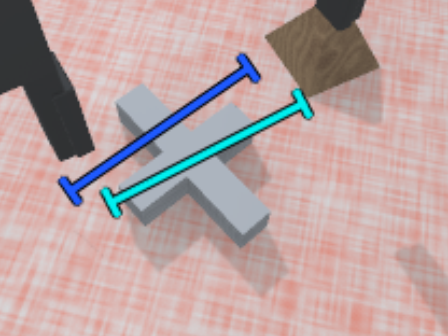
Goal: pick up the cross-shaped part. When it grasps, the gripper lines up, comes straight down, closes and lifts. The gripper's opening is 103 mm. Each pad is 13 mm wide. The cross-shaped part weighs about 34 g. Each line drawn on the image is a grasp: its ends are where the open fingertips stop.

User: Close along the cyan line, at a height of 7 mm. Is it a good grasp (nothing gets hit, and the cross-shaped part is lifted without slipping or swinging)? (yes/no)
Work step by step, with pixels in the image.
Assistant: Open fingertips: (111, 202) and (302, 103)
Way in: clear.
The fingers overlap it by 10 mm from their tips.
Width at the pads: 66 mm
Once gripped, the pads press on it head-on.
Weight: about 34 g
Center of mass: (189, 162), 1 mm horizontally from the middle of where it's gripped
The pads can hold that.
Answer: yes
